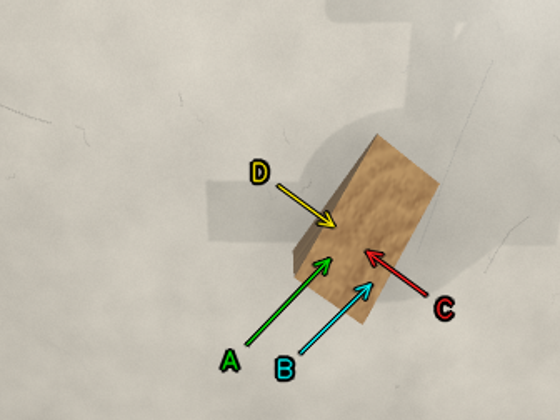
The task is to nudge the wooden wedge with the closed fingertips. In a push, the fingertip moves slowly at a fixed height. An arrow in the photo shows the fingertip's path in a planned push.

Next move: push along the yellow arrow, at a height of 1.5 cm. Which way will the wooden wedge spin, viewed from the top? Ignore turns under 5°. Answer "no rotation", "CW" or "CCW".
no rotation
